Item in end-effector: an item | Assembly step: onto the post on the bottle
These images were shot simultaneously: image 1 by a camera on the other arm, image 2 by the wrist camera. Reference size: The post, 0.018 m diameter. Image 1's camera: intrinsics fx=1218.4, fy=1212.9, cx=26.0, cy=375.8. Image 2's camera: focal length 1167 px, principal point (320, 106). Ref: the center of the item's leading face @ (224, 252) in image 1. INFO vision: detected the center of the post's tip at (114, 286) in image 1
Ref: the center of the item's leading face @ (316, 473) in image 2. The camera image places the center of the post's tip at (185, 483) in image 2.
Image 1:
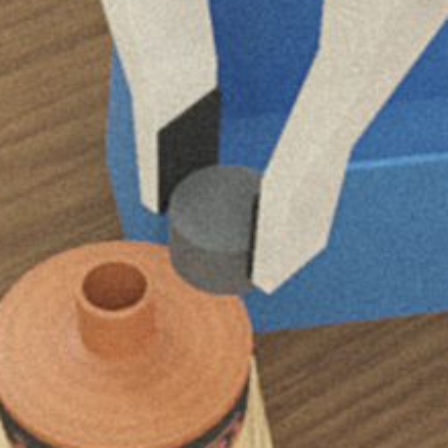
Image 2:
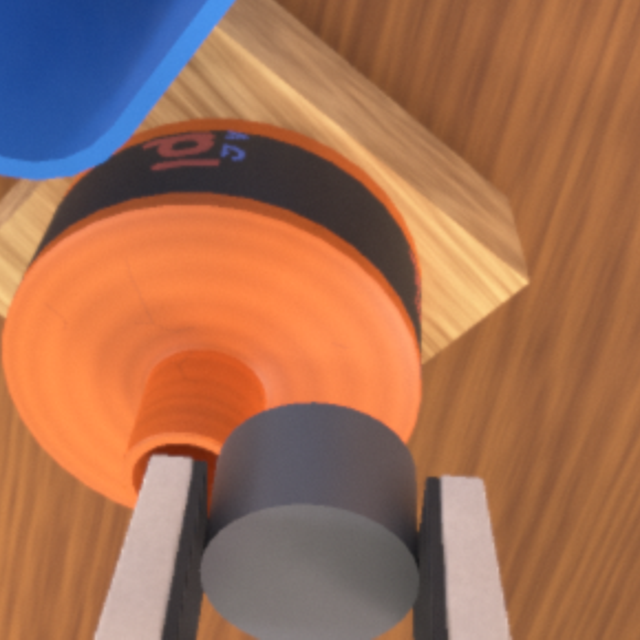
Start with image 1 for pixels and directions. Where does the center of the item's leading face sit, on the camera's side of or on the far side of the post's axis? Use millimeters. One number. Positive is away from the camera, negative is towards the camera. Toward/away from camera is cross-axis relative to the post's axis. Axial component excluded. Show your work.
Image 1: leading end at (224, 252), post at (114, 286)
Image 2: leading end at (316, 473), post at (185, 483)
Let g be the gap along the axis, d the offset away from image 1's camera, and s the offset to the right in image 1
s ≈ 24.2 mm
In image 1 it looks 5.4 mm out along the axis: 0.64 g + 0.77 d - 0.05 s = 5.4
In image 2 it looks -4.2 mm out along the axis: 0.74 g - 0.39 d - 0.54 s = -4.2
Solving: g = 11.5 mm, d = -1.0 mm
So: -1.0
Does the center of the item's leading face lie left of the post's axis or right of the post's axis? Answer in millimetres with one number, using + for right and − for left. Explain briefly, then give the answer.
Leading end at (224, 252), post at (114, 286)
Gap along the axis ≈ 11.5 mm
Pushed straight on, it lands at (223, 287)
Its miss has a component of 108.7 px right
Scale that way ≈ 4.49 px/mm
Offset = 108.7 / 4.49 = 24.2 mm
So: 24.2
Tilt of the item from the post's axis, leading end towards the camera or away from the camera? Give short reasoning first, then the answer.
If it were straight, the item would be seen about 41° from end-on
It's seen about 39° from end-on
Its tail end leans 41 - 39 = 2° towards the camera, so its leading end points away from the camera
So: Away
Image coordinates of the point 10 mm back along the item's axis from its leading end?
(226, 222)
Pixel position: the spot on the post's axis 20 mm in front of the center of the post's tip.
(110, 225)
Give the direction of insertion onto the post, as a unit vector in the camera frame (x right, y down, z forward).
[0.10, 0.58, 0.81]
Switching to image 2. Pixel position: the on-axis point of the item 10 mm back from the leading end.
(311, 543)
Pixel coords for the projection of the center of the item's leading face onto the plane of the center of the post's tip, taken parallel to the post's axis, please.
(323, 405)
